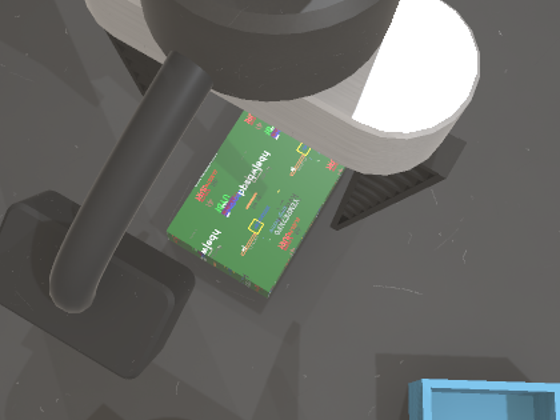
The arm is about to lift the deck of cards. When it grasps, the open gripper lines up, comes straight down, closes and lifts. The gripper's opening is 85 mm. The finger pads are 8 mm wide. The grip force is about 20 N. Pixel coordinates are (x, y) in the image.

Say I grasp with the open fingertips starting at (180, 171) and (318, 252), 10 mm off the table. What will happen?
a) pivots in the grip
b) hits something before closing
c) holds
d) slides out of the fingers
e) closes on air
c
